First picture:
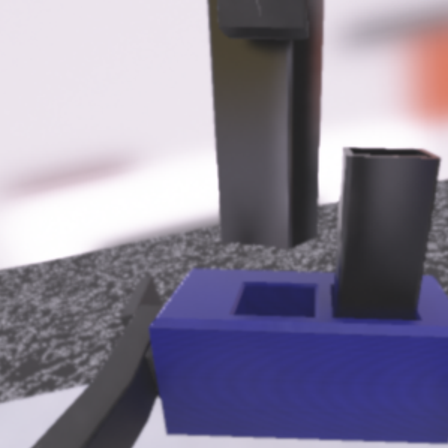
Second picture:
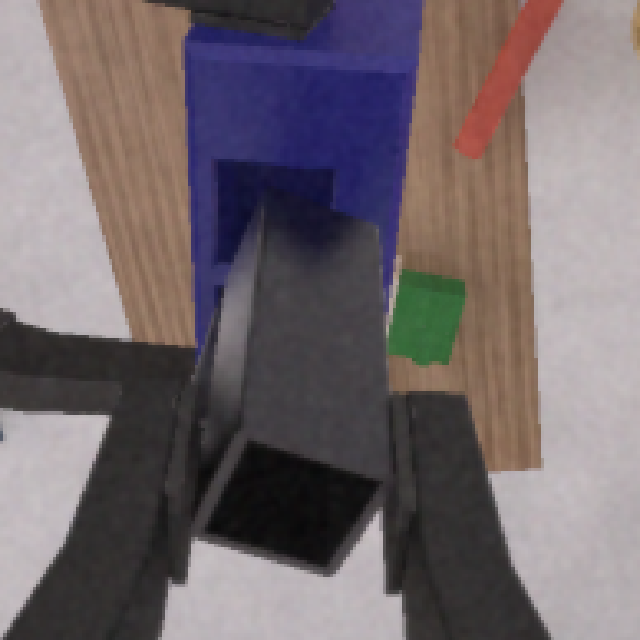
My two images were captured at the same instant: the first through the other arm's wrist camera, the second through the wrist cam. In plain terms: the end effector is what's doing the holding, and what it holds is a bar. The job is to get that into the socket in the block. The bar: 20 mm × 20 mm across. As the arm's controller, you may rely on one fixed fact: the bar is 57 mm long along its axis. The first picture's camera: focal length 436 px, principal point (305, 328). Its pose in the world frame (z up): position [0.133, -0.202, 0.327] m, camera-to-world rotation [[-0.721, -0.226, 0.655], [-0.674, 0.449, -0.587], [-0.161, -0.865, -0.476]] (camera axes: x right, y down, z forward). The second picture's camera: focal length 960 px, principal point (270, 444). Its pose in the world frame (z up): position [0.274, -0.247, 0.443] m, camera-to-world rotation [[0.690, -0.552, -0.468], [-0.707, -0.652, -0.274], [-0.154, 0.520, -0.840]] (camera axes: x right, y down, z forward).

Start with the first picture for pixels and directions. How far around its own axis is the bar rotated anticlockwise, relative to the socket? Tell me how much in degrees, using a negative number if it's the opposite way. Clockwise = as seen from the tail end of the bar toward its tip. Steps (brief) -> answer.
Across its tip, its midline runs from (237, 235) to (306, 241)
Matched to the socket, that would run from (233, 237) to (308, 239)
So it's rolled about 20° clockwise
=> -20

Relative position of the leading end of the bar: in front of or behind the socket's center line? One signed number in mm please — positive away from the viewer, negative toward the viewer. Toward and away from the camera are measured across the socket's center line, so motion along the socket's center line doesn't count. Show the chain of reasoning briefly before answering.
The first picture: tip at (271, 238), socket at (277, 297)
The second picture: tip at (300, 257), socket at (273, 221)
Let g be the gap along the axis, d the offset away from the first picture's camera, and s the offset to the right in the first picture
s ≈ -1.5 mm
In the first picture it looks 15.8 mm out along the axis: 0.91 g + 0.41 d = 15.8
In the second picture it looks 5.9 mm across the axis (right is positive): 0.95 d + 0.31 s = 5.9
Solving: g = 14.3 mm, d = 6.7 mm
=> 6.7

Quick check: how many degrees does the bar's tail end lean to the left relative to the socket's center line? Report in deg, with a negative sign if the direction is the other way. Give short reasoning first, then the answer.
Tip at (271, 238)
30 mm back along its center line: (269, 112)
If it were straight, that would be at (269, 112)
The difference has a component of 0.4 px to the right
At about 4.26 px/mm, that's 0.4 / 4.26 = 0.1 mm
Its tail end leans asin(0.1 / 30) = 0° that way
=> 0

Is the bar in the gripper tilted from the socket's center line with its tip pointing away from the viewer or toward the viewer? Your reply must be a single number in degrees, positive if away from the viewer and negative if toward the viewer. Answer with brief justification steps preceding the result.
If it were straight, the bar would be seen about 74° from end-on
It's seen about 79° from end-on
Its tail end leans 79 - 74 = 5° away from the viewer, so its tip points toward the viewer
=> -5

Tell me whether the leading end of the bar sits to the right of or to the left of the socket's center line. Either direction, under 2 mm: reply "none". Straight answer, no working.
none

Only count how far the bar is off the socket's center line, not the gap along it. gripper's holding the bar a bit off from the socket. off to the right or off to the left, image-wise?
to the left

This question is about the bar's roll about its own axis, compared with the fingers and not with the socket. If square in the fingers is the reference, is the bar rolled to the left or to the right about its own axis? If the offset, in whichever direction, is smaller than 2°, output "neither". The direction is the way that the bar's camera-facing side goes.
left
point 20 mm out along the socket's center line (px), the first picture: (276, 223)
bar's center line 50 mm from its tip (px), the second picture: (291, 467)
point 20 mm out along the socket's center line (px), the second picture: (256, 283)
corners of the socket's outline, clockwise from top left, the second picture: (215, 162), (334, 172), (327, 276), (217, 265)
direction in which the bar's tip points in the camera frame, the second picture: [0.05, -0.67, 0.74]
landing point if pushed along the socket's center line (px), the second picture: (310, 213)
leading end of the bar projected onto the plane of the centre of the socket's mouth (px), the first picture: (271, 288)
